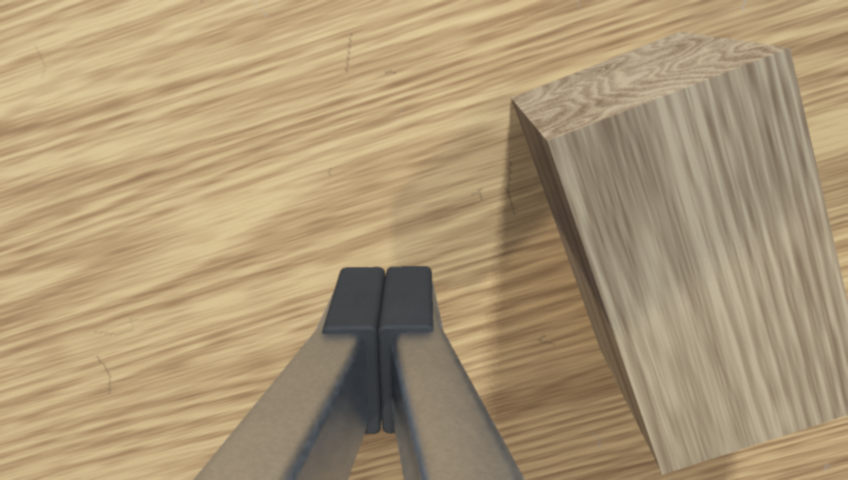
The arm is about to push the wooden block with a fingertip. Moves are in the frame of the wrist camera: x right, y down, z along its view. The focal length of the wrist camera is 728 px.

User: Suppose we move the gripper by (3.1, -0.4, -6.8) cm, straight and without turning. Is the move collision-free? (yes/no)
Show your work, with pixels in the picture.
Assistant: Path of the gripper's tip: (387, 312) to (580, 330)
Height above the table: 1.4 cm to 7.8 cm
Nothing is in the way.
Answer: yes

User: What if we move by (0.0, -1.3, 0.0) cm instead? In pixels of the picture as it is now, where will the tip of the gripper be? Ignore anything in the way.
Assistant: (386, 259)

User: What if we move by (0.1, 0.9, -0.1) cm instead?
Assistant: (391, 350)
